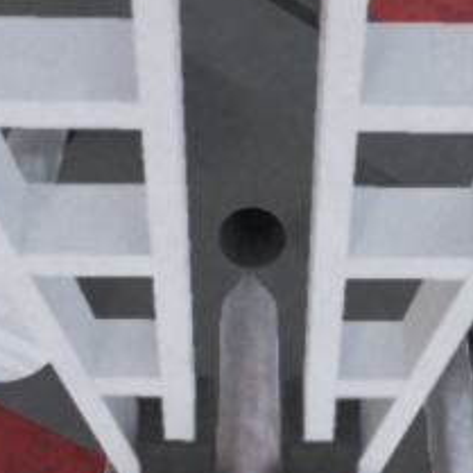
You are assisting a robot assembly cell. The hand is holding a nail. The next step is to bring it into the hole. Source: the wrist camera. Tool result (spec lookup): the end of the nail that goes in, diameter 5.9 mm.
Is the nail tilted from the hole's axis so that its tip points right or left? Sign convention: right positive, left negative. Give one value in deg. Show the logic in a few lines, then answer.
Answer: Tip at [249, 275]
30 mm back along its center line: [249, 410]
If it were straight, that would be at [243, 429]
The difference has a component of 4.9 px right
At about 10.38 px/mm, that's 4.9 / 10.38 = 0.5 mm
Its back end leans asin(0.5 / 30) = 1° that way, so its tip points left
=> -1
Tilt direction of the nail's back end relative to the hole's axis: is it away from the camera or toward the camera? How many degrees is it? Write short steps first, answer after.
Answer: If it were straight, the nail would be seen about 29° from end-on
It's seen about 25° from end-on
Its back end leans 29 - 25 = 4° toward the camera, so its tip points away from the camera
=> 4° toward
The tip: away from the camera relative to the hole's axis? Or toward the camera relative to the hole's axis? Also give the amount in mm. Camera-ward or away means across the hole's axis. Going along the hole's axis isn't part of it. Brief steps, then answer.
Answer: Tip at [249, 275], hole at [252, 238]
Gap along the axis ≈ 8.7 mm
Pushed straight in, it lands at [250, 238]
Its miss has a component of 0.1 px away from the camera
Scale that way ≈ 7.92 px/mm
Offset = 0.1 / 7.92 = 0.0 mm
=> 0.0 mm
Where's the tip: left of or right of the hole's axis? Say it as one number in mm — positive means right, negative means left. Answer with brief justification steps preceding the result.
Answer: Tip at [249, 275], hole at [252, 238]
Gap along the axis ≈ 8.7 mm
Pushed straight in, it lands at [250, 238]
Its miss has a component of 1.3 px left
Scale that way ≈ 8.79 px/mm
Offset = 1.3 / 8.79 = 0.1 mm
=> -0.1
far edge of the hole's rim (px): [250, 268]
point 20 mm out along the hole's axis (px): [248, 329]
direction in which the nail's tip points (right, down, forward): [-0.03, -0.58, 0.81]
